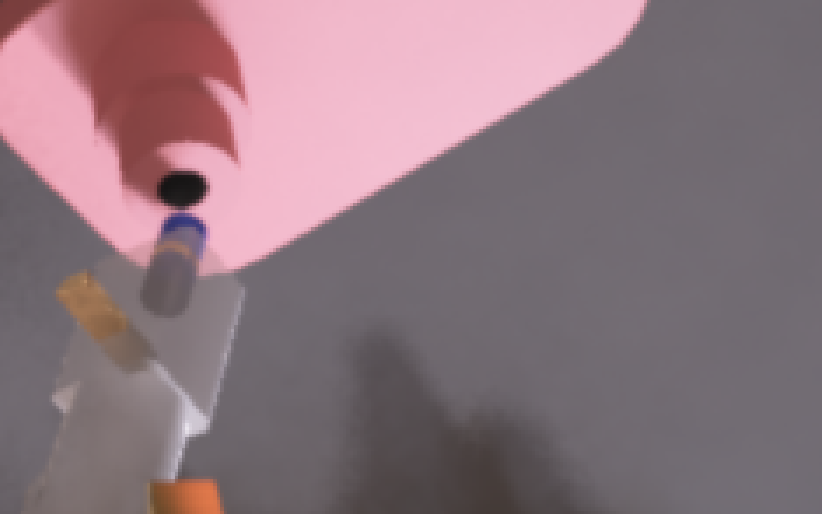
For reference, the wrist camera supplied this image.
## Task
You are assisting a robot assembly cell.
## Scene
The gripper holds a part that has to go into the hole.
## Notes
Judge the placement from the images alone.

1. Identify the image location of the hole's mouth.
[182, 189]
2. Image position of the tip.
[185, 229]
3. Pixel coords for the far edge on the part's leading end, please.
[187, 248]
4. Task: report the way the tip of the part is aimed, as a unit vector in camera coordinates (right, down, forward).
[0.23, -0.68, 0.70]
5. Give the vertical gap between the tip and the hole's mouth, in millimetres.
2.9 mm
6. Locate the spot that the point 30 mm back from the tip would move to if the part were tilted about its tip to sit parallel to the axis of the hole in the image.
[218, 447]
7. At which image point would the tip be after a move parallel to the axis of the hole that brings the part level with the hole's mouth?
[182, 211]
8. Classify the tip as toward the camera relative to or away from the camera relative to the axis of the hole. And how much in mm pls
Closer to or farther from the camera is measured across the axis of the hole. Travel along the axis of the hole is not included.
Away, 2.8 mm
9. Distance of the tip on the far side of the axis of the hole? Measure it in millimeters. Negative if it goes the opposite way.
2.8
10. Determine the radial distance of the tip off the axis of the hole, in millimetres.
2.9 mm
